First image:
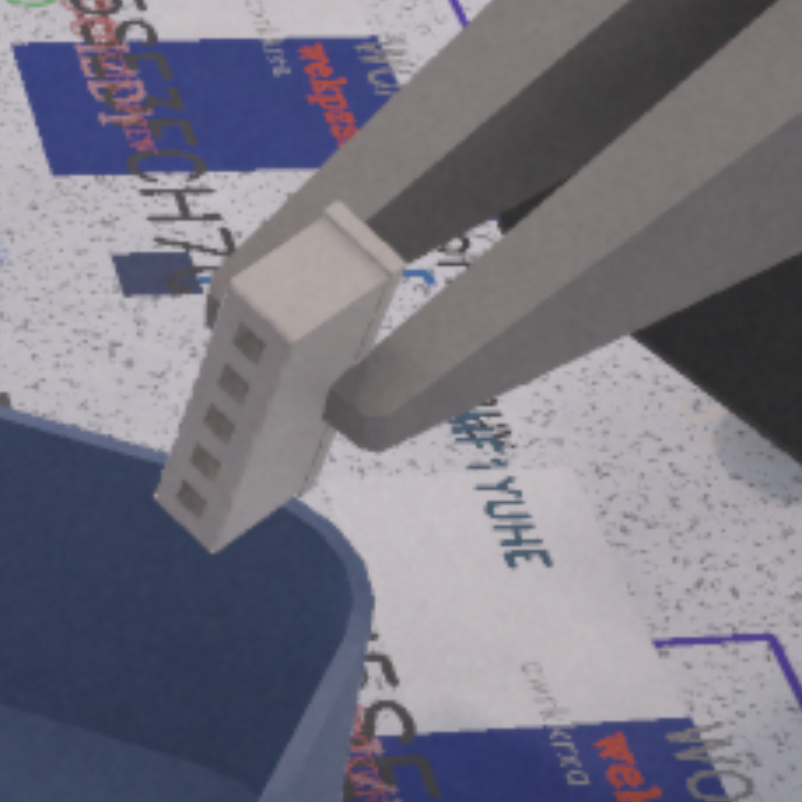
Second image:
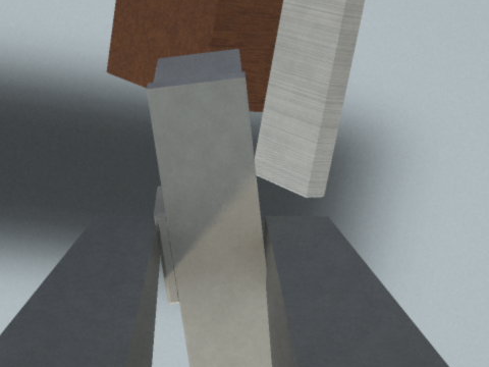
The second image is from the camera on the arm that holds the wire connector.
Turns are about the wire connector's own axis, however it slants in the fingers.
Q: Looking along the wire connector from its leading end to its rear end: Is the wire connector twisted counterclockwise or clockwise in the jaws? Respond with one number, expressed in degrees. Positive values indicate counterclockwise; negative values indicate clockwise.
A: -7

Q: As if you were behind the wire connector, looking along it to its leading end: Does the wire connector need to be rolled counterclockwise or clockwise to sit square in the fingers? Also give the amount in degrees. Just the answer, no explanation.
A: 7° clockwise

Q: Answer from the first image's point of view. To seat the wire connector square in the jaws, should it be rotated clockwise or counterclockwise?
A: counterclockwise

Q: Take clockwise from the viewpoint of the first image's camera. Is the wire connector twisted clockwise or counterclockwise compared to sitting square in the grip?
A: clockwise
